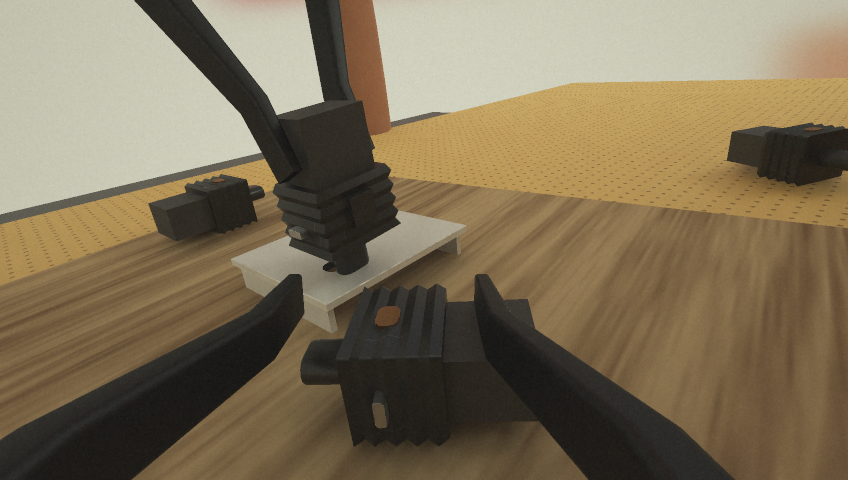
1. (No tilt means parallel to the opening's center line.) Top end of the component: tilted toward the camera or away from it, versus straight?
Toward
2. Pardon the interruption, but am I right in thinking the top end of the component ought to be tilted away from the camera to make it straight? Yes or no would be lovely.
Yes
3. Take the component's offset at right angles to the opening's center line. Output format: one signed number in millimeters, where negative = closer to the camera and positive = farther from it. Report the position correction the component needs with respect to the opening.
7.5
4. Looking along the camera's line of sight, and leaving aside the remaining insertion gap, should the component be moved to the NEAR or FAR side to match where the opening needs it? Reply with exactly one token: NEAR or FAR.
FAR
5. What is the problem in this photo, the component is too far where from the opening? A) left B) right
B
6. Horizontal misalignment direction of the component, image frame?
right
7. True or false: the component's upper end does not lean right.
true
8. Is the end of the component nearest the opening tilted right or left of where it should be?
right
